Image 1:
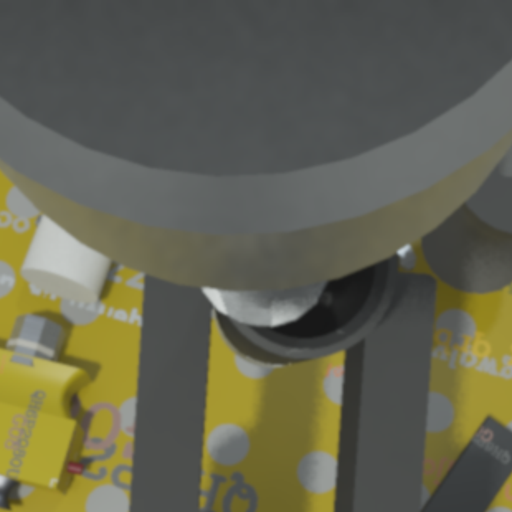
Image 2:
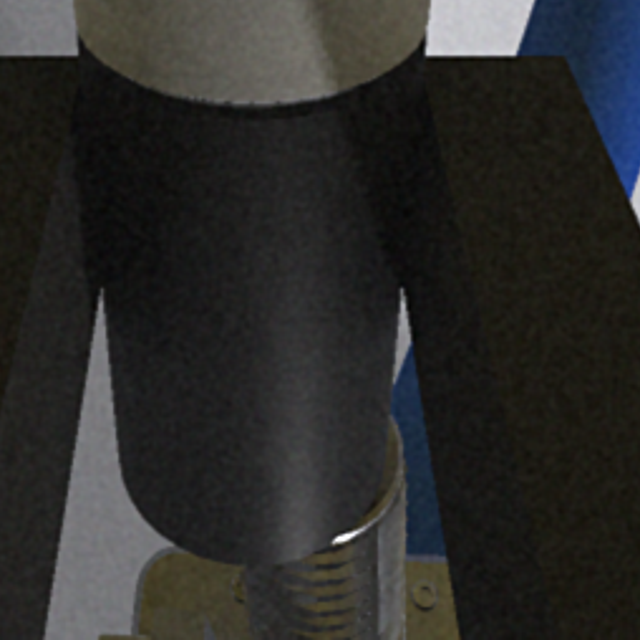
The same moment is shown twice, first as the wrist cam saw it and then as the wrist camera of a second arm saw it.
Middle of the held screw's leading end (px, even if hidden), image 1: [264, 262]
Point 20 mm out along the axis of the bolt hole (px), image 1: [323, 242]

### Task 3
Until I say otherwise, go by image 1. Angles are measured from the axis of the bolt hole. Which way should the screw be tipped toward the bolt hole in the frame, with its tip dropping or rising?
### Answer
rising
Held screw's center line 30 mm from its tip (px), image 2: [323, 591]
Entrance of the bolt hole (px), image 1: [305, 265]
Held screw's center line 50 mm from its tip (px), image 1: [256, 121]
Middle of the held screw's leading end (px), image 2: [311, 448]
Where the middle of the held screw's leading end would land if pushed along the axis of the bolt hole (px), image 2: [312, 440]

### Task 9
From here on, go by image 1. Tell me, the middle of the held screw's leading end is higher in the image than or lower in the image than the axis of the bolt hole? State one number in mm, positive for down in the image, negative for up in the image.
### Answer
-0.3

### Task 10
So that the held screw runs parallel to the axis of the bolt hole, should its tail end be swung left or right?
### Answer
Right
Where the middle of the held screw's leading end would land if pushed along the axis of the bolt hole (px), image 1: [263, 263]
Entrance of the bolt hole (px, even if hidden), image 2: [251, 439]

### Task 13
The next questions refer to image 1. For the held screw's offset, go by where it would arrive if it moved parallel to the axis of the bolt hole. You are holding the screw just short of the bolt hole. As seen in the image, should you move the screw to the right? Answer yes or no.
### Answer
Yes

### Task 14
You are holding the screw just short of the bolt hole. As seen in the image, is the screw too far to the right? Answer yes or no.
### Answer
No
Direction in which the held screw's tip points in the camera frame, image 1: [0.03, 0.02, 1.00]
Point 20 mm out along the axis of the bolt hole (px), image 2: [251, 556]
